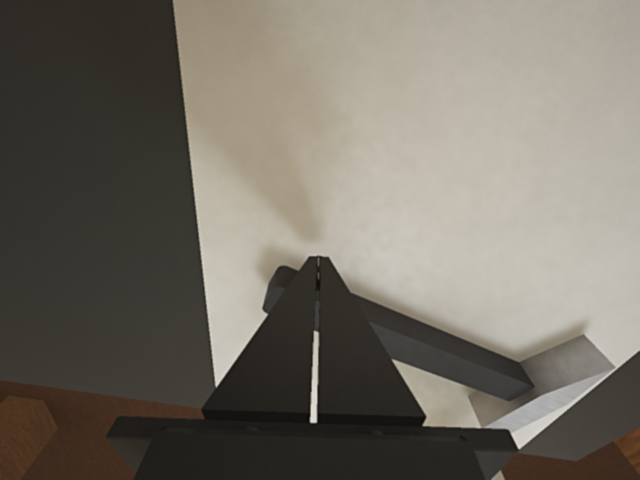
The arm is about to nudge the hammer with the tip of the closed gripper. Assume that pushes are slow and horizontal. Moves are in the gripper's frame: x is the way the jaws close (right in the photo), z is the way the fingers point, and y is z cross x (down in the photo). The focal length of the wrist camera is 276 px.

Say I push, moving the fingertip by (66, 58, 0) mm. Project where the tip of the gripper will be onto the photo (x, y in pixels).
(407, 329)

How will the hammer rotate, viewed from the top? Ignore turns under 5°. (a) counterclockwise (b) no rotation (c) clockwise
b
